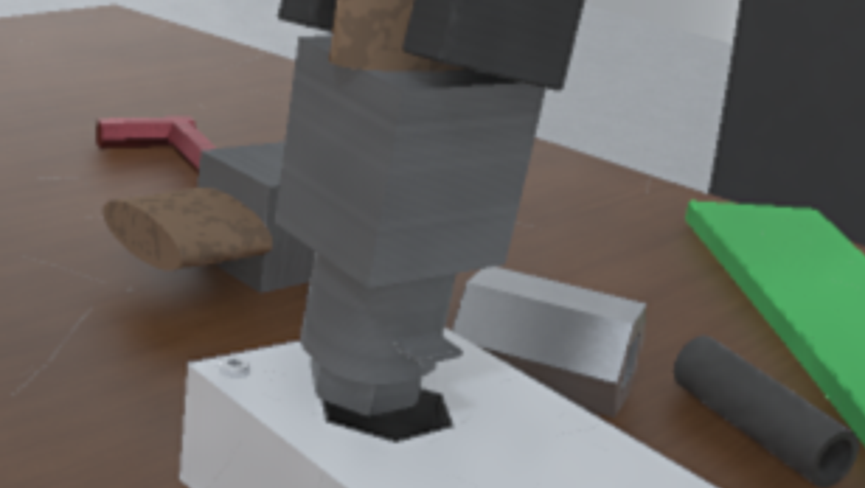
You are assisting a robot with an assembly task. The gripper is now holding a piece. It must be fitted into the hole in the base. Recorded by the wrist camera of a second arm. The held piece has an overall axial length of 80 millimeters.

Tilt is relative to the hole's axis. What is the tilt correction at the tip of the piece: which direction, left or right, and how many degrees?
Right, 3°
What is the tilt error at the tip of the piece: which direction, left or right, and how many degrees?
Left, 3°
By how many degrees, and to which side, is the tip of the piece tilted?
3° to the left
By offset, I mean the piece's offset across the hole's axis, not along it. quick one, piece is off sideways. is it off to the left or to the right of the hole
to the left
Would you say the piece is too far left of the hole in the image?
Yes
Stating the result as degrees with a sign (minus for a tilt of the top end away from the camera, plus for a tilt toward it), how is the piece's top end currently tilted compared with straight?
+2°
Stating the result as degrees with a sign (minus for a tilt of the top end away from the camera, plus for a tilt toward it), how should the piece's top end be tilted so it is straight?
-2°
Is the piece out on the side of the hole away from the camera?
Yes
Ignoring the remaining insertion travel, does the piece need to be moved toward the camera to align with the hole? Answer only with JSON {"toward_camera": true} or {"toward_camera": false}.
{"toward_camera": true}
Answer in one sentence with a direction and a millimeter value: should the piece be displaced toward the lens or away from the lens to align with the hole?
It should be displaced 4.6 mm toward the lens.
